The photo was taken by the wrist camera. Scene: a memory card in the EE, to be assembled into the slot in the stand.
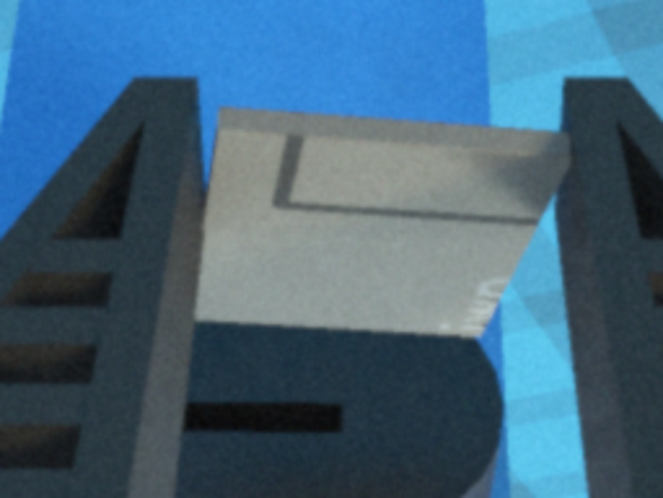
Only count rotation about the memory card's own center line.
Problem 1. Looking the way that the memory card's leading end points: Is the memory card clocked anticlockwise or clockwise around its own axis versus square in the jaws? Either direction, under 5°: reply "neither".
neither
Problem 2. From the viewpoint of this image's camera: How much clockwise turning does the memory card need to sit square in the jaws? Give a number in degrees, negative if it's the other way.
0
